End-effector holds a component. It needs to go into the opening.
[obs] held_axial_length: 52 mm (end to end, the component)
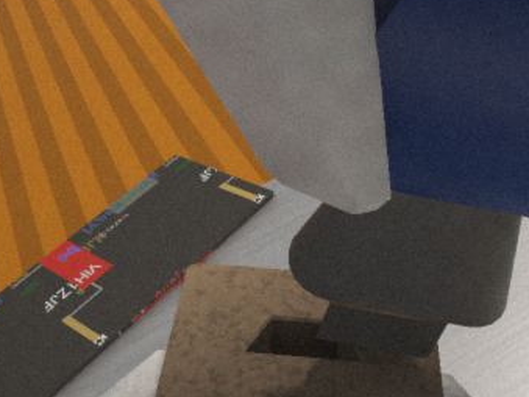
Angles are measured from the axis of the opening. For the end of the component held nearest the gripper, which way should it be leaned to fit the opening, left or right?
left

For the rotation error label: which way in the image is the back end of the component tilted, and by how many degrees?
Right, 10°

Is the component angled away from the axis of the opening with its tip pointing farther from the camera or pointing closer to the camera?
Farther

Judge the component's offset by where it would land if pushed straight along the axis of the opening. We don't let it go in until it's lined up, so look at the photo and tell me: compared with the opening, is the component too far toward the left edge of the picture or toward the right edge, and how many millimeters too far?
Toward the right edge, 5.5 mm

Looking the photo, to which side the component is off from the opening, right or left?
Right
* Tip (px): (371, 329)
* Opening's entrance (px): (304, 336)
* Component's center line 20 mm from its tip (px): (446, 171)
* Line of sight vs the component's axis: 35°
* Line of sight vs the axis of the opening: 45°
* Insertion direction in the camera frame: [-0.03, 0.86, 0.51]
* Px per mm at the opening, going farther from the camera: 8.7
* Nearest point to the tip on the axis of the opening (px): (305, 321)
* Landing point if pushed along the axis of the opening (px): (369, 344)
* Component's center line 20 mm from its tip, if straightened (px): (397, 123)
